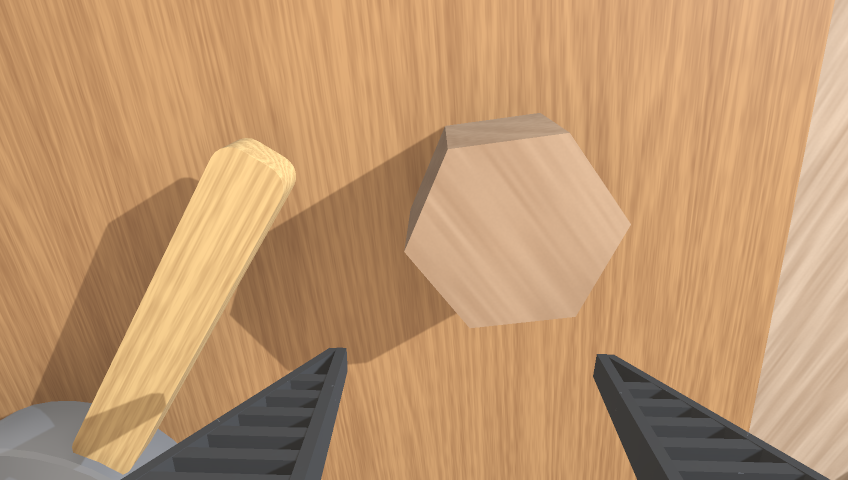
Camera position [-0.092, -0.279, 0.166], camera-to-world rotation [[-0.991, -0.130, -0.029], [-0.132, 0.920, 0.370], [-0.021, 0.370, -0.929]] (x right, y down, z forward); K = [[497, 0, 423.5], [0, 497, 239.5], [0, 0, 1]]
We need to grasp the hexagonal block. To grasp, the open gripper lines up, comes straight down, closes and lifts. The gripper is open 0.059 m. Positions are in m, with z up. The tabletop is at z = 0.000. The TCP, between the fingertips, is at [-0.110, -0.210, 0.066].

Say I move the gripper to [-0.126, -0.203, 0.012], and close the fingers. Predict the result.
It slips out as the fingers close.

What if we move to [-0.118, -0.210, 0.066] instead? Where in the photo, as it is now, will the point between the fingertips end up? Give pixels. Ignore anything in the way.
[504, 366]

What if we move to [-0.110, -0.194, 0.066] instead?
[459, 416]

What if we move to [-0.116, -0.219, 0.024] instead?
[484, 259]

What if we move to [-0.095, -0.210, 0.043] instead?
[414, 306]
